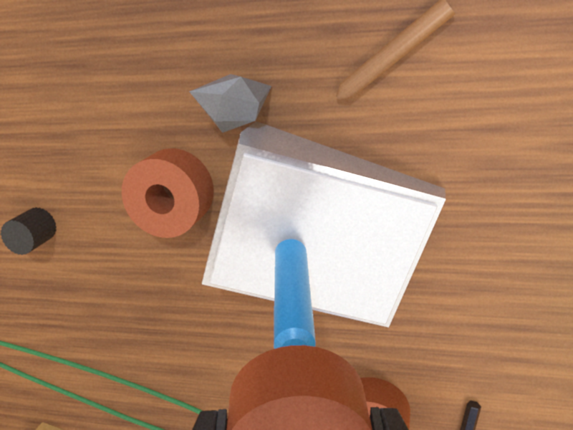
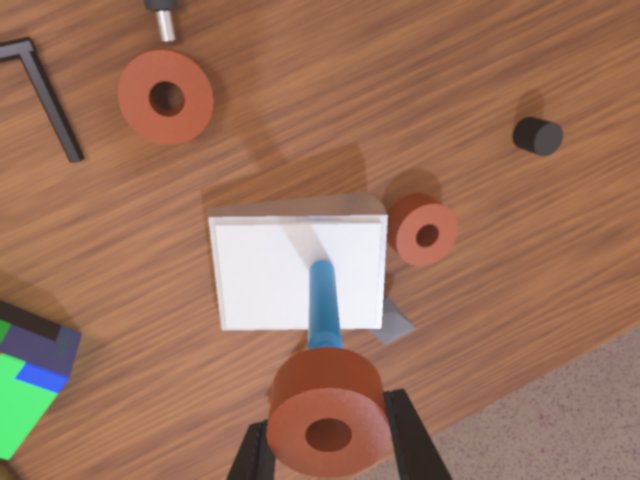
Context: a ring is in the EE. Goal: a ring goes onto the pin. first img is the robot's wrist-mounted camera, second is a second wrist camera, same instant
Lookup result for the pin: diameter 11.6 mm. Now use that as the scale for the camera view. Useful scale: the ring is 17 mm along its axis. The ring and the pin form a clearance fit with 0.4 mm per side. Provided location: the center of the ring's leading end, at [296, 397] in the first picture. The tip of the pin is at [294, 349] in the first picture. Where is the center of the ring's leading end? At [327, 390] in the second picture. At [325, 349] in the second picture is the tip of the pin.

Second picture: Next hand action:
It's lined up and straight, so slide it straight on.

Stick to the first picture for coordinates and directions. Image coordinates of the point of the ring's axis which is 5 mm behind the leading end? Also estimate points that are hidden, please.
[297, 413]

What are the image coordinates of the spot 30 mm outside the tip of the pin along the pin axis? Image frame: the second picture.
[328, 419]

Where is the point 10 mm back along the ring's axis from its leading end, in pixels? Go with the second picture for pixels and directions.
[328, 416]

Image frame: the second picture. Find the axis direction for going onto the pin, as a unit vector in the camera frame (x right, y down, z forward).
[-0.02, -0.43, 0.90]

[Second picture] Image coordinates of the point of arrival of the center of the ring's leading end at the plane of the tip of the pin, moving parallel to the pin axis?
[325, 350]

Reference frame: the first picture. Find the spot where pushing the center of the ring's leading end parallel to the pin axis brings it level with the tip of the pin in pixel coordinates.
[294, 348]
